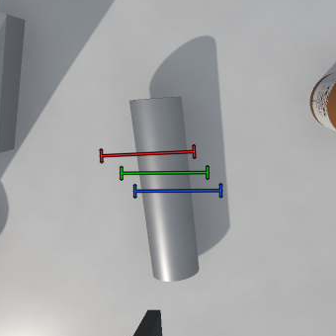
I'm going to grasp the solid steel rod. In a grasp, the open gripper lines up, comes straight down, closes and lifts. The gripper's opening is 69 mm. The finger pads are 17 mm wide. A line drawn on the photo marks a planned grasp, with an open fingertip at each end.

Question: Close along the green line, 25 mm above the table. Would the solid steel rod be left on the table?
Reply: Yes.
